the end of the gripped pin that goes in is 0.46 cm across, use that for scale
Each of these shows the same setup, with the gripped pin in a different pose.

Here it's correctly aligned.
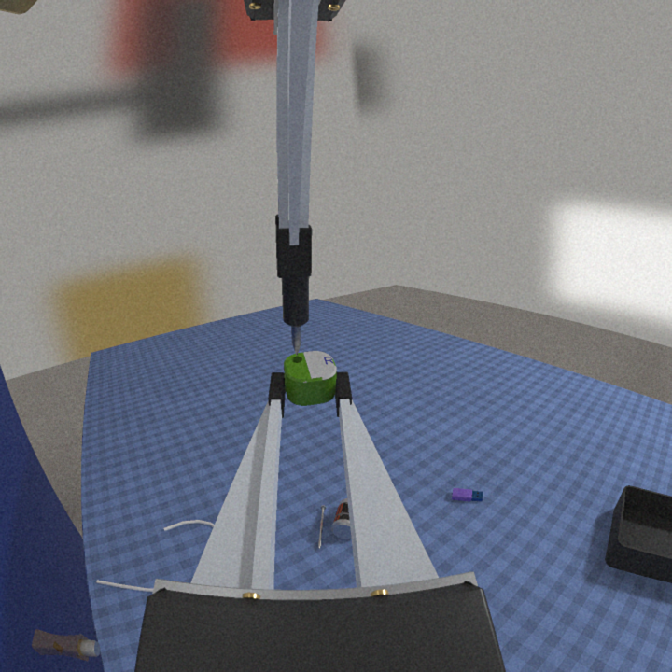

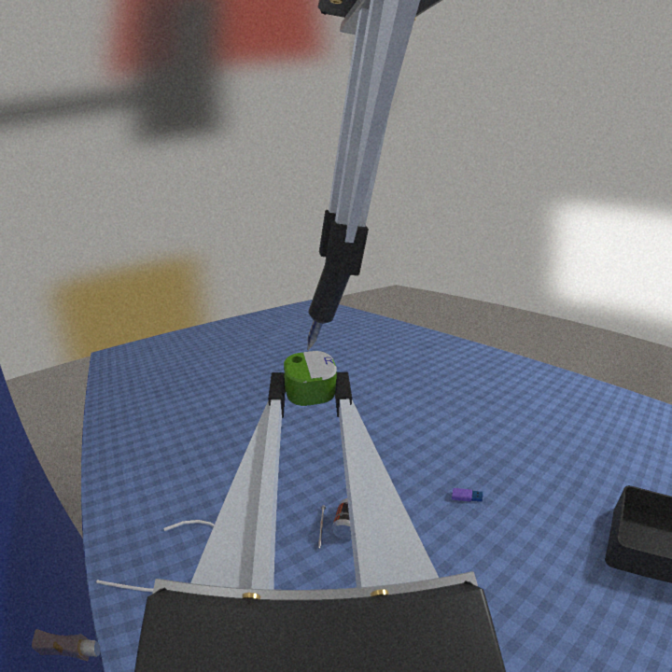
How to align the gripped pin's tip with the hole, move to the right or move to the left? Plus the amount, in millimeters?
left, 5.3 mm
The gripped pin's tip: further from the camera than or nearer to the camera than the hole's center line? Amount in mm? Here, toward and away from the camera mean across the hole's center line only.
nearer, 1.1 mm
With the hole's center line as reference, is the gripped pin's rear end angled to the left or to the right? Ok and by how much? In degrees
right, 17 deg
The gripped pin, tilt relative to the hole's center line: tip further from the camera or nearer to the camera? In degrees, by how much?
0 deg
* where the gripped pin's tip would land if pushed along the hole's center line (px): (308, 360)
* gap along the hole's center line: 6.3 mm

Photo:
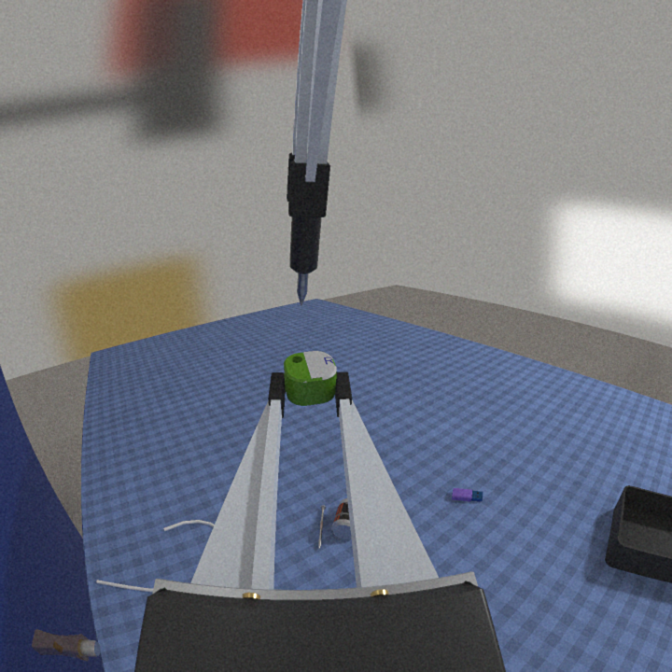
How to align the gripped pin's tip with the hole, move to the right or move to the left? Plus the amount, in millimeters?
left, 2.5 mm
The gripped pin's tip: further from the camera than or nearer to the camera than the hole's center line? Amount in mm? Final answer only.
further, 2.0 mm
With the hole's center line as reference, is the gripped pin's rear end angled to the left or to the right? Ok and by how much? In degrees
right, 3 deg
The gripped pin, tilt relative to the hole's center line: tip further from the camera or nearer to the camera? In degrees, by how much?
further, 5 deg
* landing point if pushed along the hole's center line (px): (302, 357)
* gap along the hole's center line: 28.7 mm

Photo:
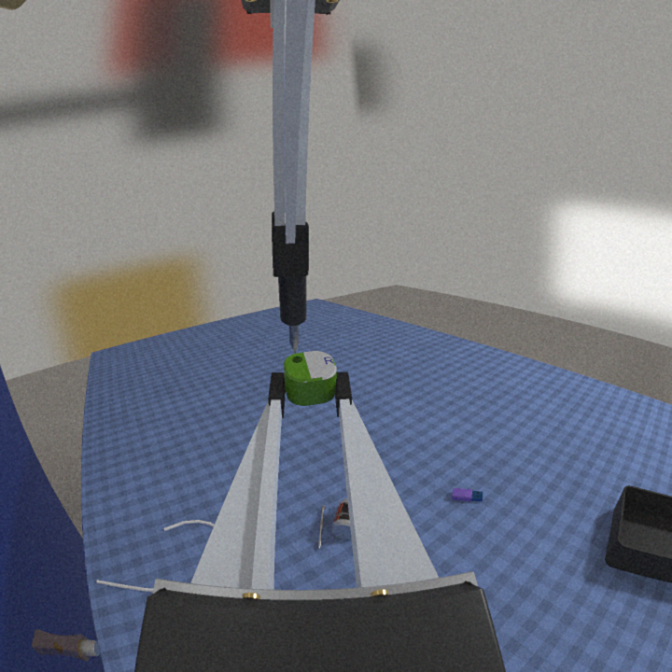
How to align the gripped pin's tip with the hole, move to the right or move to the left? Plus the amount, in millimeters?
right, 1.0 mm
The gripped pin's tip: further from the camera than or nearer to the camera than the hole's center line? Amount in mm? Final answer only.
nearer, 1.9 mm
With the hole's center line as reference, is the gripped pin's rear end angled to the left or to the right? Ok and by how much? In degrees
0 deg
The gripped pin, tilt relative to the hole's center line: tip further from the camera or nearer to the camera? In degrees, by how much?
further, 3 deg
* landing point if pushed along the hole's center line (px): (295, 361)
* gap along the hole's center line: 5.3 mm

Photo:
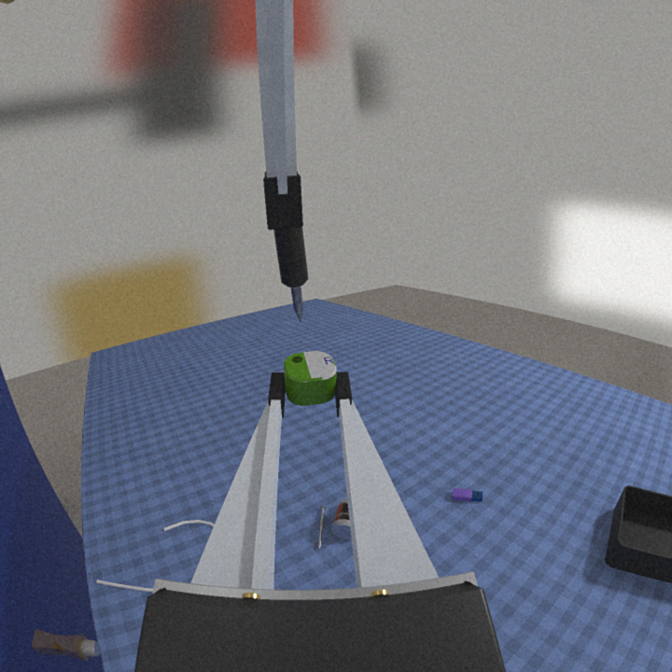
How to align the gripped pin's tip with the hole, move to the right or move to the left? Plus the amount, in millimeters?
left, 2.0 mm
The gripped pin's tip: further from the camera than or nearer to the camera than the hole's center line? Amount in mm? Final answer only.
nearer, 2.4 mm
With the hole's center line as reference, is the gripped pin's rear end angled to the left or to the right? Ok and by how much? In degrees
left, 7 deg
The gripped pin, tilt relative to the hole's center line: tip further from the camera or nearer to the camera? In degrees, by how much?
nearer, 5 deg
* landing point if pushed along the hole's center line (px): (301, 362)
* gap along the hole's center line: 22.7 mm

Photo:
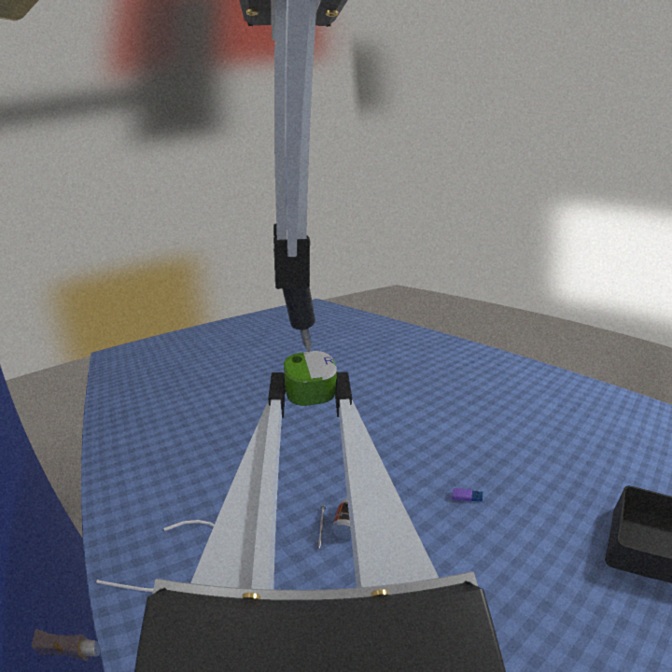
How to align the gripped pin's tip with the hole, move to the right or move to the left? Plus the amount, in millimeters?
left, 6.1 mm
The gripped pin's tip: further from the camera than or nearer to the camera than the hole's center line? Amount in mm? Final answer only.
further, 5.5 mm
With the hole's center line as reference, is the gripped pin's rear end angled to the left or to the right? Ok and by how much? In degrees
left, 9 deg
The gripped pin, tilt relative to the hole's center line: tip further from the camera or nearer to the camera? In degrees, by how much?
further, 9 deg
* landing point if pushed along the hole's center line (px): (309, 352)
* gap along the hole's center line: 0.6 mm

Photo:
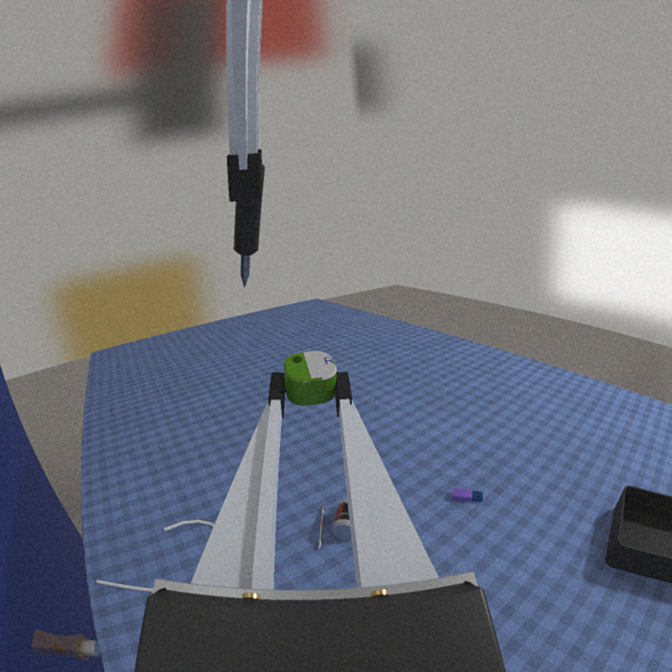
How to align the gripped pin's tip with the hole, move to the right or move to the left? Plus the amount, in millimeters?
right, 23.4 mm
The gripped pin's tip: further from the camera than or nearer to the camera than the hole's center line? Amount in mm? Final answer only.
further, 21.6 mm
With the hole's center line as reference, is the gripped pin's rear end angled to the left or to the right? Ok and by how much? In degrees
right, 6 deg
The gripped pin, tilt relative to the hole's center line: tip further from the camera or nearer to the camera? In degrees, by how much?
further, 1 deg
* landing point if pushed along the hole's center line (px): (249, 338)
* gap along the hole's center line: 30.4 mm

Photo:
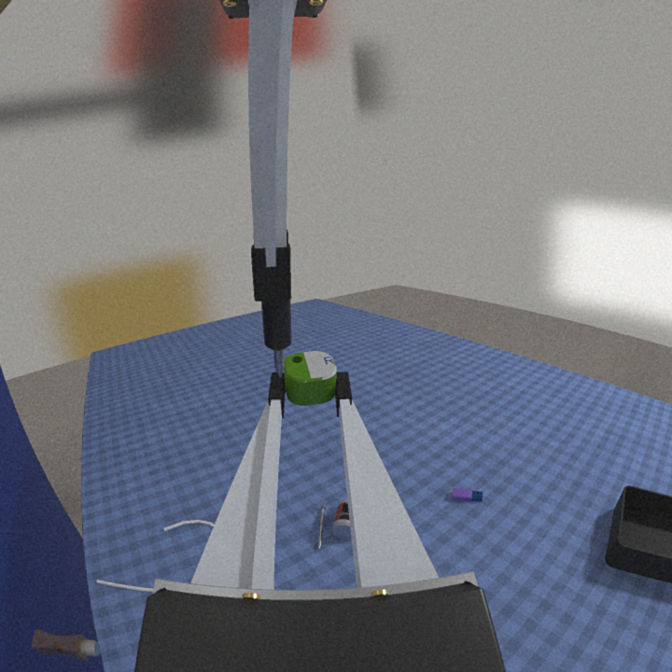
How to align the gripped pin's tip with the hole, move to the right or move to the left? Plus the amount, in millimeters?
right, 8.4 mm
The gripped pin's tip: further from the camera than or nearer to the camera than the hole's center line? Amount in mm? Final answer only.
nearer, 13.5 mm
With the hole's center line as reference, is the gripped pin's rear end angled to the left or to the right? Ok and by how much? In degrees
0 deg
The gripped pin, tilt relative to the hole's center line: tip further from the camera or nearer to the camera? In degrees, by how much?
0 deg
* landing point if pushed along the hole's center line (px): (280, 377)
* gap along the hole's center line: 0.2 mm
